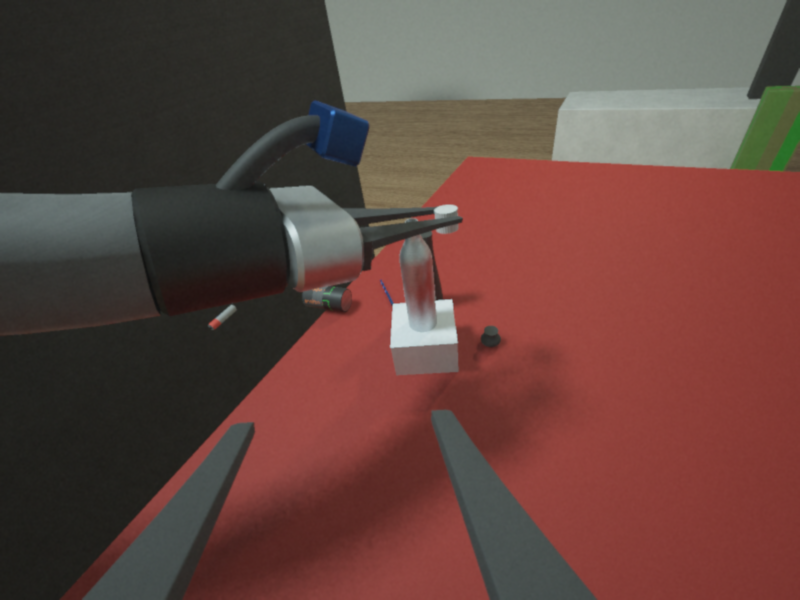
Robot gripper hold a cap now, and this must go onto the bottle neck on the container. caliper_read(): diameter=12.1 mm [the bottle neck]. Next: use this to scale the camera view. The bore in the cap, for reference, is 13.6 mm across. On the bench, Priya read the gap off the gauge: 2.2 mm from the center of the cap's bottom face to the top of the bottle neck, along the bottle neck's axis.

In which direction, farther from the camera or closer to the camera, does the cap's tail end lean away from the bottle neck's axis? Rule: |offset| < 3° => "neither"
Farther

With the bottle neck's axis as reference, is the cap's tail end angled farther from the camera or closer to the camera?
Farther

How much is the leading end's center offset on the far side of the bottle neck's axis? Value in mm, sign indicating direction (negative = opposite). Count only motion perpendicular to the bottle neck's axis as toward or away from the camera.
-24

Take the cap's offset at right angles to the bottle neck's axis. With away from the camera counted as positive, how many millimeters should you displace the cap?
24 mm
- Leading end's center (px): [447, 229]
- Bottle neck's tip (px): [411, 221]
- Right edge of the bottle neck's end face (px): [418, 220]
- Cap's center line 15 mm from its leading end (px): [446, 212]
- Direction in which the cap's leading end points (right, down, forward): [0.14, 0.83, 0.55]
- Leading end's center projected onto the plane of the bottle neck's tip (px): [447, 231]
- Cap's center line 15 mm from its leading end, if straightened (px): [446, 212]
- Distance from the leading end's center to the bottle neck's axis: 39 mm
